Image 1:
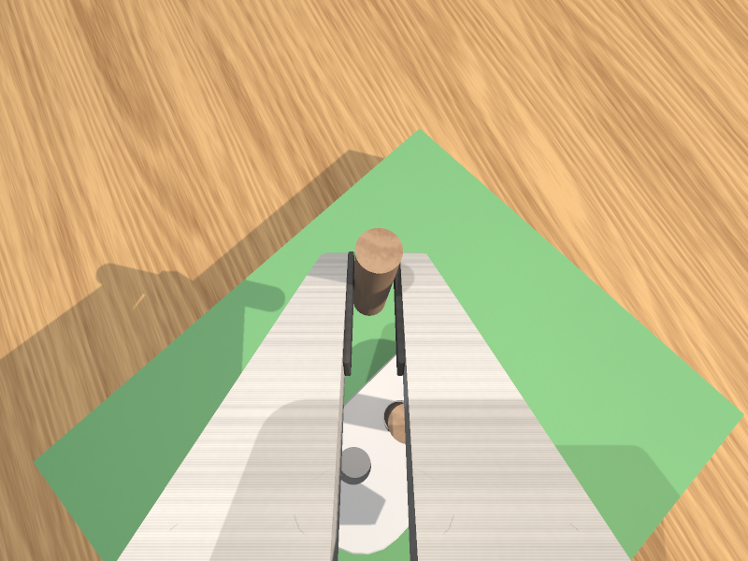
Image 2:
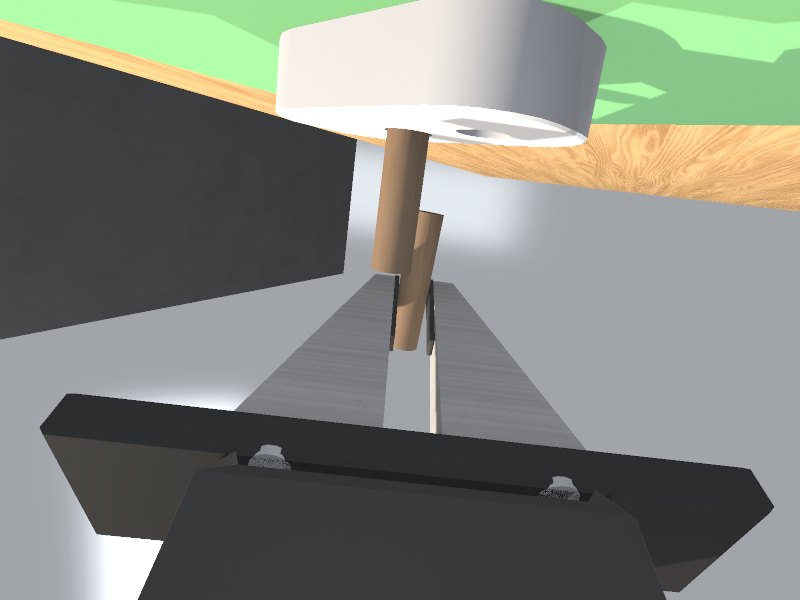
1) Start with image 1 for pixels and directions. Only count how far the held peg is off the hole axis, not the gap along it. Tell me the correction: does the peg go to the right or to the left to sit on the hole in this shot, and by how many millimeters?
To the left, 3.3 millimeters

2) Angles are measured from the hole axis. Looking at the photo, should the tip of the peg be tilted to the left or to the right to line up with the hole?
To the right.

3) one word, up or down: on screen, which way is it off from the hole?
up
